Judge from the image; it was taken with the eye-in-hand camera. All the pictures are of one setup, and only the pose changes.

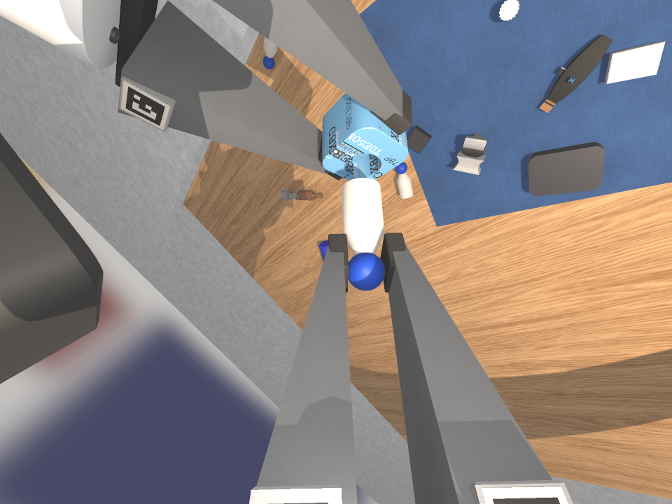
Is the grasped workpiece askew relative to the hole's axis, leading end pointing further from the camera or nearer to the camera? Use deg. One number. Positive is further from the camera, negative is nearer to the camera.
0
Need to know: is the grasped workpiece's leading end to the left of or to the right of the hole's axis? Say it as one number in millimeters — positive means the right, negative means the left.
-1.5
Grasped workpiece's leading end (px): (360, 188)
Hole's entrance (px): (362, 166)
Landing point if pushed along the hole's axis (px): (359, 164)

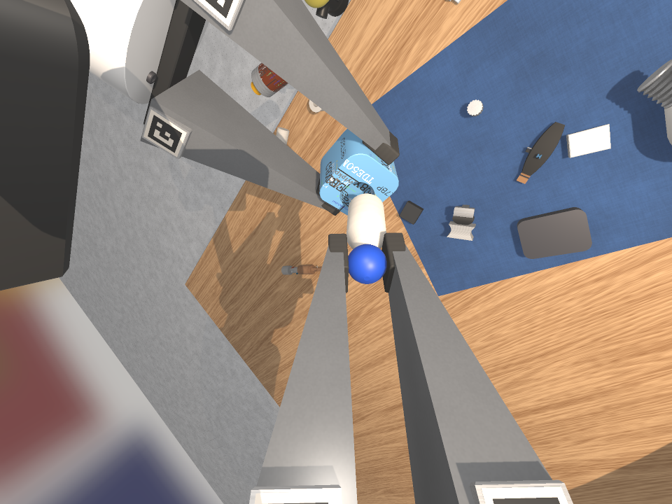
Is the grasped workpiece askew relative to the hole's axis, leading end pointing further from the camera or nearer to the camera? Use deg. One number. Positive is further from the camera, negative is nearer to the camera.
10
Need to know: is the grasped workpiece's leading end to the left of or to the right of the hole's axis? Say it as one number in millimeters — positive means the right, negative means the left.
3.8
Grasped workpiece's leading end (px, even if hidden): (365, 208)
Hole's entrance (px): (357, 196)
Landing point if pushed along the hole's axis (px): (364, 199)

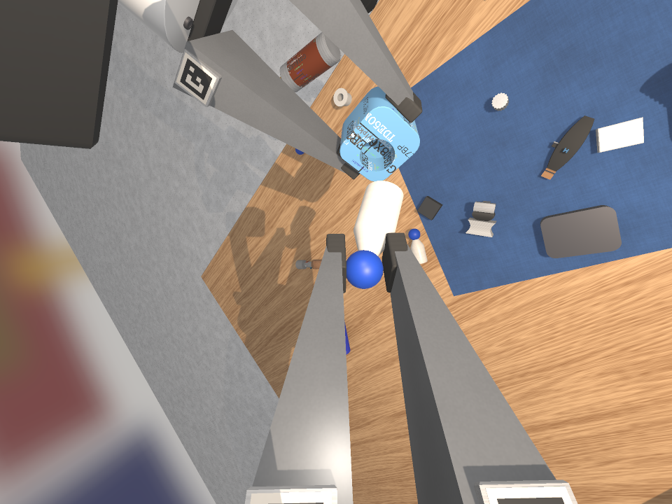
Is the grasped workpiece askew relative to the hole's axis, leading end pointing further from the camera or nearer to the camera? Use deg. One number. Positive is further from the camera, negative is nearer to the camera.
-14
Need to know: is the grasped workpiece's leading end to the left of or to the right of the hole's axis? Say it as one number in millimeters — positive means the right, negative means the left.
2.3
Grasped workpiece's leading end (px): (384, 193)
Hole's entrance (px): (377, 156)
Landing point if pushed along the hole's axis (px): (382, 164)

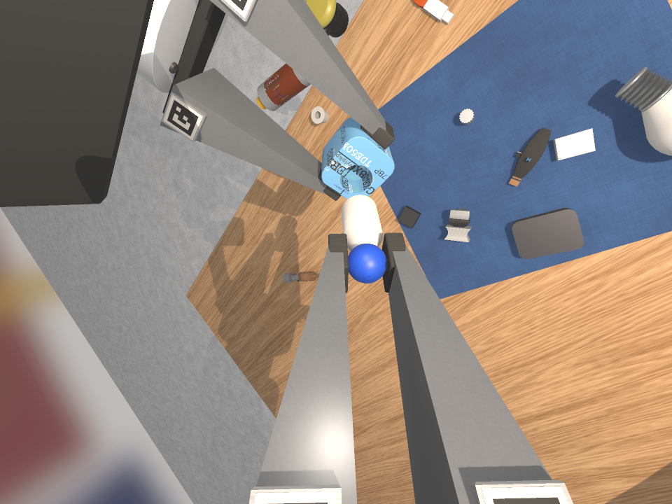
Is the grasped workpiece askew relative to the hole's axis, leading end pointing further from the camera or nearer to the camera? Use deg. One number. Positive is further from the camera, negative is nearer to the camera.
7
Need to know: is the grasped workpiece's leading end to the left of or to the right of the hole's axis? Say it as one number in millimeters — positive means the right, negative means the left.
-0.5
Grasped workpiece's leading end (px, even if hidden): (359, 210)
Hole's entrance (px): (356, 179)
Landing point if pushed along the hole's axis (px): (355, 183)
